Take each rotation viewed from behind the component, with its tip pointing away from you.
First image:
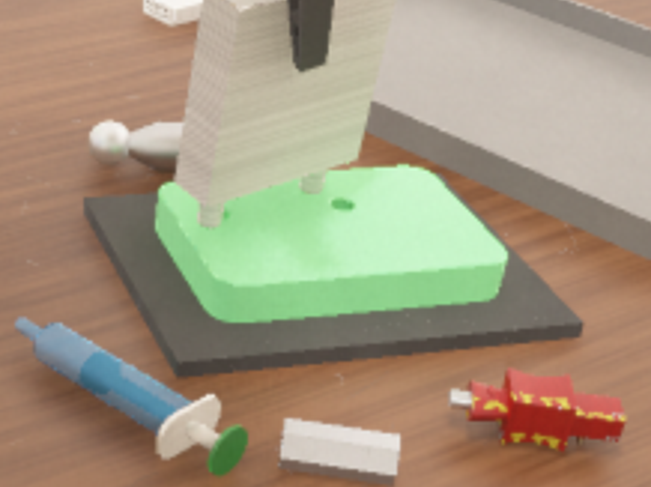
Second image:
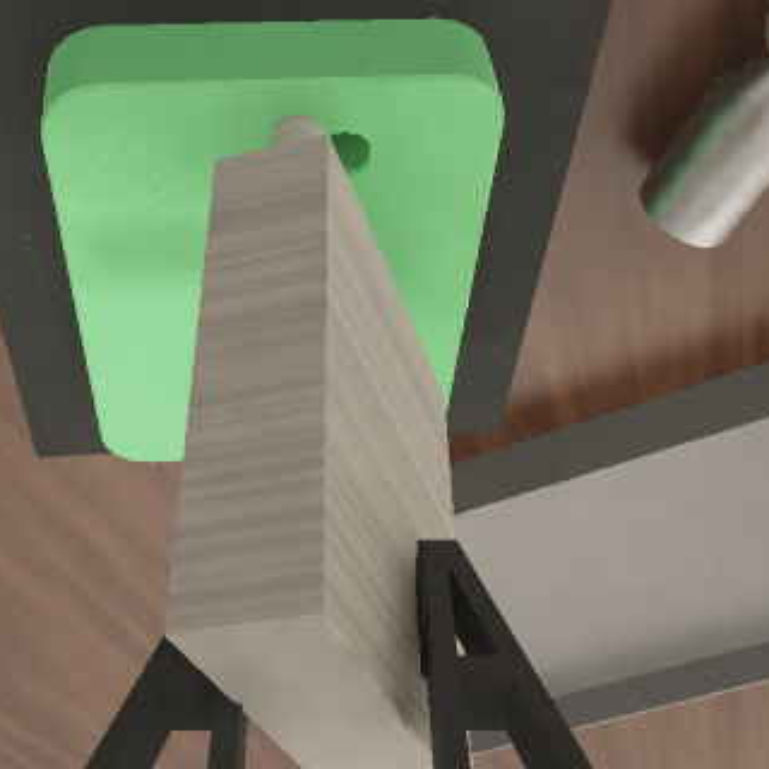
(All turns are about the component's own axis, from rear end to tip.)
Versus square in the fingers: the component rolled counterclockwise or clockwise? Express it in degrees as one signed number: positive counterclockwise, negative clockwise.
18
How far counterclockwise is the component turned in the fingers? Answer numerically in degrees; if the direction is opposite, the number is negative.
18
